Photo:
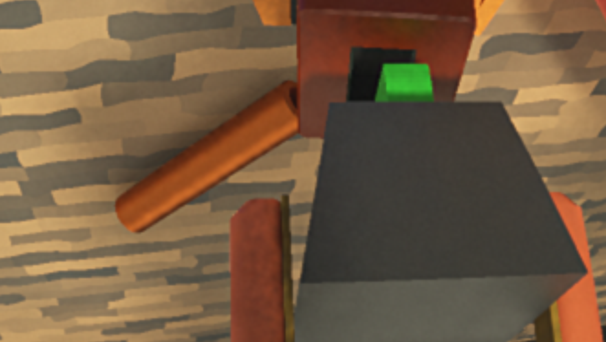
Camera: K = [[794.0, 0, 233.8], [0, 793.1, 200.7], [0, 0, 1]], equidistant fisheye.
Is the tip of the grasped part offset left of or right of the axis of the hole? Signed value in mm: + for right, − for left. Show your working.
Leading end at [396, 93], hole at [378, 86]
Gap along the axis ≈ 2.1 mm
Pushed straight in, it lands at [396, 79]
Its miss has a component of 18.1 px right
Scale that way ≈ 8.09 px/mm
Offset = 18.1 / 8.09 = 2.2 mm
Answer: 2.2

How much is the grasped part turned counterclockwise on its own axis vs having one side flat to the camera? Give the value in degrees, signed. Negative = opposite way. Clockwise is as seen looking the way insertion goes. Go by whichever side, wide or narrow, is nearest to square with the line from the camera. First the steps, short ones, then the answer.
Across its leading end, its midline runs from [376, 93] to [416, 93]
Square to the camera, that would run from [376, 96] to [416, 91]
So it's rolled about 12° clockwise
Answer: -12

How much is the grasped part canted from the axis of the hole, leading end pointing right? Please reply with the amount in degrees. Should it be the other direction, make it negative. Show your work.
Leading end at [396, 93]
20 mm back along its center line: [414, 249]
If it were straight, that would be at [397, 248]
The difference has a component of 17.2 px right
At about 9.04 px/mm, that's 17.2 / 9.04 = 1.9 mm
Its back end leans asin(1.9 / 20) = 5° that way, so its leading end points left
Answer: -5

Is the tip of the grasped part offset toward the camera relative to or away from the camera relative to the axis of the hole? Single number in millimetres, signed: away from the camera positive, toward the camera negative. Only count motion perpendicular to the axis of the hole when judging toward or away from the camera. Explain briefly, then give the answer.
Leading end at [396, 93], hole at [378, 86]
Gap along the axis ≈ 2.1 mm
Pushed straight in, it lands at [396, 79]
Its miss has a component of 7.1 px toward the camera
Scale that way ≈ 4.43 px/mm
Offset = 7.1 / 4.43 = 1.6 mm
Answer: -1.6

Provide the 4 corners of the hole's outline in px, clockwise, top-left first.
[354, 48], [413, 51], [399, 119], [347, 116]

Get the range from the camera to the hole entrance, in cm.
9.9 cm

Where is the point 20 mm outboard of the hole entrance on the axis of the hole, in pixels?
[377, 236]

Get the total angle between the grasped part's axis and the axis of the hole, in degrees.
6°
